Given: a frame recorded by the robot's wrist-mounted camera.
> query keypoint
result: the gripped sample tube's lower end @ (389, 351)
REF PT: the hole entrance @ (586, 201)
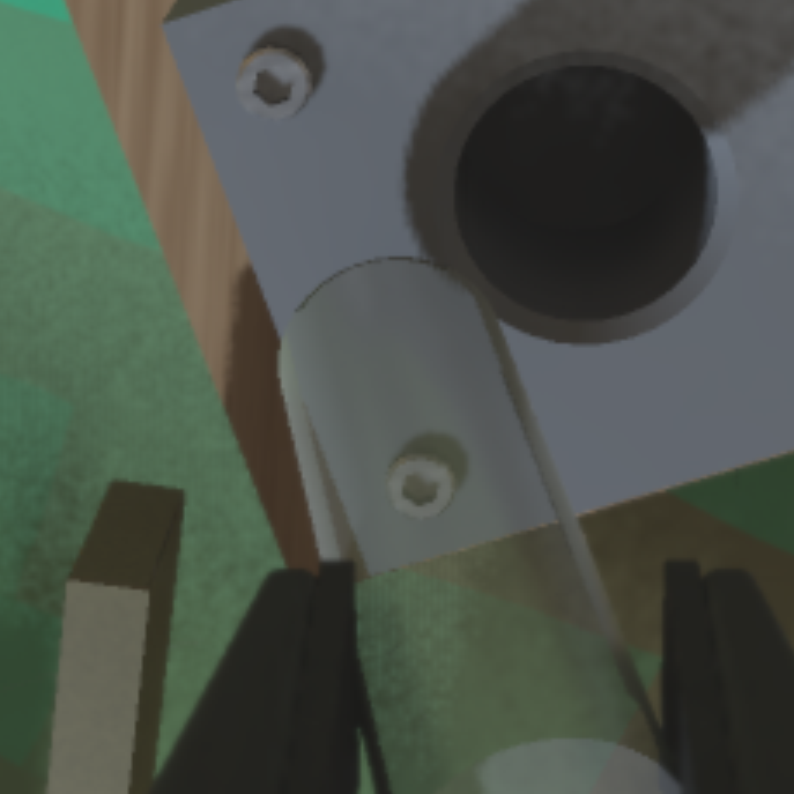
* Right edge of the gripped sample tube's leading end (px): (488, 345)
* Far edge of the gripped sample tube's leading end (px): (386, 439)
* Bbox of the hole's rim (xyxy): [453, 70, 718, 326]
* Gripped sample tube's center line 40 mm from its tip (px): (509, 738)
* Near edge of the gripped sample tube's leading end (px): (392, 260)
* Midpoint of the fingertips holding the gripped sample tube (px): (509, 670)
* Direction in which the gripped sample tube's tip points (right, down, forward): [-0.18, -0.51, 0.84]
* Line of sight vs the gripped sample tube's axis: 29 degrees
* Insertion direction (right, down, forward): [0.00, -0.37, 0.93]

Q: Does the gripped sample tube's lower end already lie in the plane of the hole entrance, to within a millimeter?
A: No
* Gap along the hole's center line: 8.5 mm
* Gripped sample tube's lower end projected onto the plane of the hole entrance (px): (395, 308)

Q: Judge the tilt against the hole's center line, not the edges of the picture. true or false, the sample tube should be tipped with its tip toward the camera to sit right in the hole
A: false

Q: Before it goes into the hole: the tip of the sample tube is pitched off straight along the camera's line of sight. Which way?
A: Toward the lens

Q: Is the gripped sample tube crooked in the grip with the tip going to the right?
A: No

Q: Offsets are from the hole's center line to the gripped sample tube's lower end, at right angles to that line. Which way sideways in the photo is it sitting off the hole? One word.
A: left

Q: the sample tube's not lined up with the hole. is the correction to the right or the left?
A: to the right

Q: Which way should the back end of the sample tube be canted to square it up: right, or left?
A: It should be canted left.

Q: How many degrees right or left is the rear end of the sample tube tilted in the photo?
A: 11° right.

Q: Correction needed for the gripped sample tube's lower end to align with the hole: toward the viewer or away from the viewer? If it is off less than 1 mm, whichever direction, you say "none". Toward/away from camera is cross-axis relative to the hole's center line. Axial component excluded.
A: Toward

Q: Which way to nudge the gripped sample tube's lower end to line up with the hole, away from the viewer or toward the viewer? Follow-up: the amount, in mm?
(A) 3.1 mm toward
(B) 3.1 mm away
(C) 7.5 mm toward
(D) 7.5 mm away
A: C
